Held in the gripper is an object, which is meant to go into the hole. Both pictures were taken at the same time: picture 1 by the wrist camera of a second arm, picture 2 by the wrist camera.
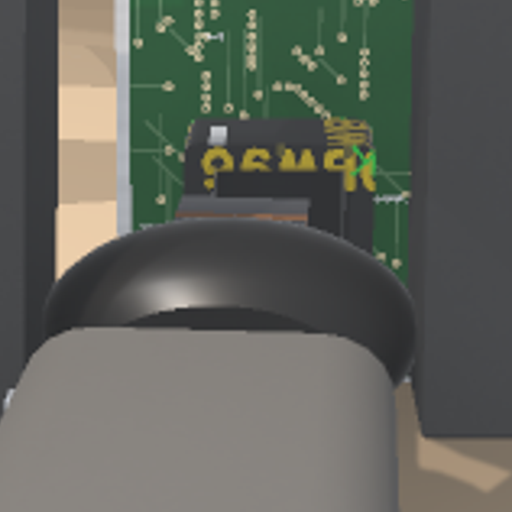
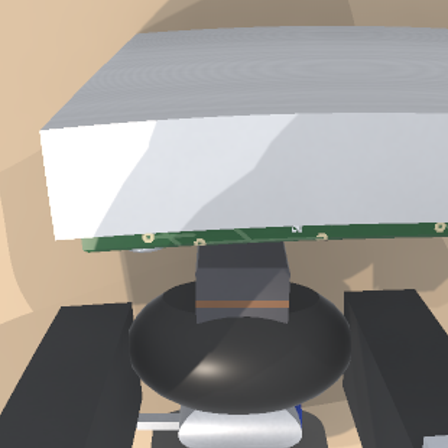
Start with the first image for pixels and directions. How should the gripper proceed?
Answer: Tilt the object's tail end 3° to the right, pivoting on its tip. Move the object 3.8 mm to the right and 2.0 mm further from the camera. Then guide it straight in.

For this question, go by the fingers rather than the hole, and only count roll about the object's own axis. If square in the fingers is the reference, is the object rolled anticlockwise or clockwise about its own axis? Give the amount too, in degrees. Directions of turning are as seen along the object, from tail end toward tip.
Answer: 0°
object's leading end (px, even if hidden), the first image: (245, 254)
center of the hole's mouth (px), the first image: (278, 234)
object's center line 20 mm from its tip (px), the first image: (228, 338)
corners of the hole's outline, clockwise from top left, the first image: (212, 171), (345, 172), (342, 295), (212, 295)
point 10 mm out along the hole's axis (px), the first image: (277, 270)
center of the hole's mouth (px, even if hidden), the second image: (262, 183)
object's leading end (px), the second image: (241, 250)
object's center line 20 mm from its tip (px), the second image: (240, 356)
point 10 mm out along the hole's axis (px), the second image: (264, 241)
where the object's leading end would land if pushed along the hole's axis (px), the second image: (239, 188)
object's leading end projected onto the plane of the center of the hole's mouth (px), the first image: (248, 217)
